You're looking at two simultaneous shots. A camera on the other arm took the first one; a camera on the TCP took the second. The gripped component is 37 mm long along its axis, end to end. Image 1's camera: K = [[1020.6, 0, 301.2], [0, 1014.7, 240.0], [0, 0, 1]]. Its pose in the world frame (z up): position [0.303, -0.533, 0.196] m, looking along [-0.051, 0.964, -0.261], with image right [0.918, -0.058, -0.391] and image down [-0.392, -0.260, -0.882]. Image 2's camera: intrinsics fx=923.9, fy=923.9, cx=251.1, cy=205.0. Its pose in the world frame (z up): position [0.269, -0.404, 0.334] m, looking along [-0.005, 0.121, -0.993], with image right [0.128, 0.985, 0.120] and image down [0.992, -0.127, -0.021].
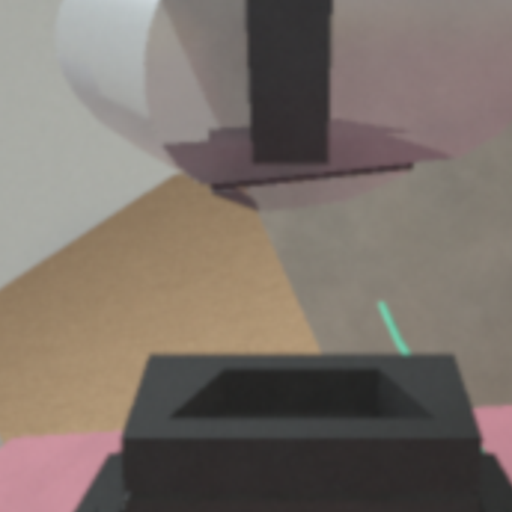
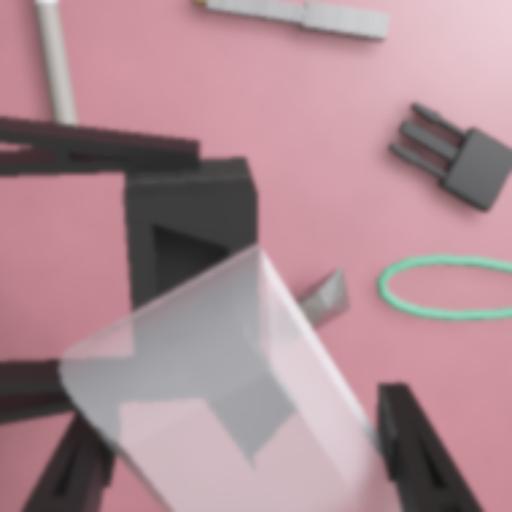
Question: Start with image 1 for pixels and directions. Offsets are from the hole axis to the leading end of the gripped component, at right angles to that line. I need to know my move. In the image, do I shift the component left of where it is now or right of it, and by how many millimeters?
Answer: Right of it, 1.0 mm
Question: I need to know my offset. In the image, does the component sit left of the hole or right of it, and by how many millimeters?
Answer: Left of it, 1.0 mm
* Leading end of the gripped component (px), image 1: [294, 202]
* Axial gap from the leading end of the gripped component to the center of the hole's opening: 27.3 mm
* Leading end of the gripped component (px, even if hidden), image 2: [237, 363]
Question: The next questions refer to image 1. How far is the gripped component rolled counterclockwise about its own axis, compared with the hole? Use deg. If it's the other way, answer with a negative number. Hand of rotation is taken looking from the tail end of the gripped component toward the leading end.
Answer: 28
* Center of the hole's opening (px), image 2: [195, 301]
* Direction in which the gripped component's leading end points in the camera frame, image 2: [-0.12, -0.39, 0.91]
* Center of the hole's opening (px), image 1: [301, 392]
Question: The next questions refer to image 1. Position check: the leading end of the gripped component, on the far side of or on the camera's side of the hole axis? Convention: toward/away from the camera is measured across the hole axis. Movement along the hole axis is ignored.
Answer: Far side
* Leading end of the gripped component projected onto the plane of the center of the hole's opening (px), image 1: [295, 373]
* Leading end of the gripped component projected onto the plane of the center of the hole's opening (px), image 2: [225, 295]
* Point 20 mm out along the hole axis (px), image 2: [201, 350]
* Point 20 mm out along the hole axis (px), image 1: [301, 264]
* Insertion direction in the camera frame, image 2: [-0.11, -0.37, 0.92]
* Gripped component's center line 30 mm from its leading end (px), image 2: [257, 469]
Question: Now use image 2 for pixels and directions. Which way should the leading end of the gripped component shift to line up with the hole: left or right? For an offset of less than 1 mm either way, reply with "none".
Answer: Left
